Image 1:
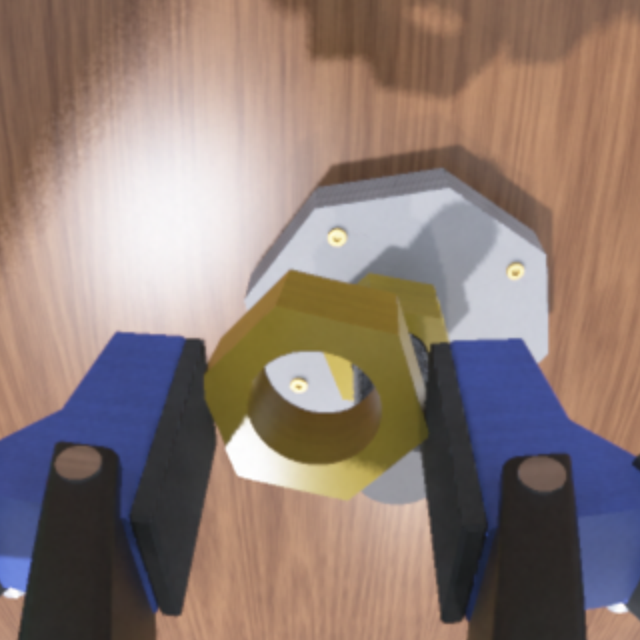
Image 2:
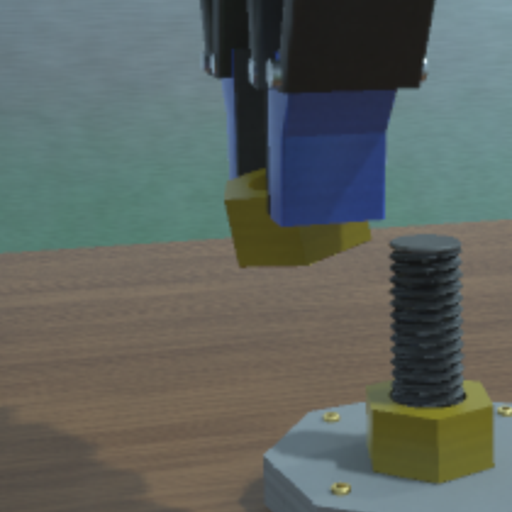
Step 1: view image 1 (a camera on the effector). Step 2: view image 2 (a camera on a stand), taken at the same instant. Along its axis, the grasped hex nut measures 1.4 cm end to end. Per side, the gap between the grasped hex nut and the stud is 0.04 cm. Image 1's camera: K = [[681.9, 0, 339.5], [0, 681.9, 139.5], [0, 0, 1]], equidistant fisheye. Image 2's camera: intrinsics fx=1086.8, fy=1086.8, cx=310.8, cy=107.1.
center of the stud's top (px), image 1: (400, 479)
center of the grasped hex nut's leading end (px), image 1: (322, 362)
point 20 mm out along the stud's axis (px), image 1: (408, 572)
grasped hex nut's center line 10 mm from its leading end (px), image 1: (316, 397)
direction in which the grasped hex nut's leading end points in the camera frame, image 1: [0.06, -0.15, 0.99]
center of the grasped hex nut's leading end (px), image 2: (304, 242)
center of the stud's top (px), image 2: (425, 240)
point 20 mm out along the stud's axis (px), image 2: (423, 147)
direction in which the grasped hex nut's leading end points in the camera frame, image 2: [0.20, 0.96, 0.17]
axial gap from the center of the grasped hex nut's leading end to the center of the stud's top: 4.1 mm
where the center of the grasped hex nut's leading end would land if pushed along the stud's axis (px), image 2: (304, 263)
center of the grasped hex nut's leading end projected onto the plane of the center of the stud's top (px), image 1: (323, 345)
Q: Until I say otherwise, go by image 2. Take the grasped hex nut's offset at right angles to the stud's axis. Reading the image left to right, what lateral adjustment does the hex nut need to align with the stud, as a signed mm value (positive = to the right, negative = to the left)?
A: +24.6 mm
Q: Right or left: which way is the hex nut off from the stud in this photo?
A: It's off to the left.
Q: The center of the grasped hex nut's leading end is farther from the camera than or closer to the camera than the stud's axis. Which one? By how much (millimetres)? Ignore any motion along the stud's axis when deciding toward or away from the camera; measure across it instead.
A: closer, 21.0 mm
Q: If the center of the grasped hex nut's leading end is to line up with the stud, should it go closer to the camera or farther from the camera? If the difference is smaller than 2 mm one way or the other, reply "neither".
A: farther
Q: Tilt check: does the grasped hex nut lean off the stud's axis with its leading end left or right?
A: right
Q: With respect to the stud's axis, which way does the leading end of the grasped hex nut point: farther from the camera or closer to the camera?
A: farther
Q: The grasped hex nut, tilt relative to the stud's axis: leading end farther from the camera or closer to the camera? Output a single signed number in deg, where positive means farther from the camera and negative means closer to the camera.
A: +6.4
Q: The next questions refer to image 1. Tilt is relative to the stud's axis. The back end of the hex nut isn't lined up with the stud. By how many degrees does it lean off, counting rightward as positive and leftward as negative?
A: -2.6°
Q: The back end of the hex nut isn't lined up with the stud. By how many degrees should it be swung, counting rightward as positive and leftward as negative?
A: +2.6°
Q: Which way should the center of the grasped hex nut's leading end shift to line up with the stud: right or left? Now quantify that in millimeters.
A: right, 11.4 mm
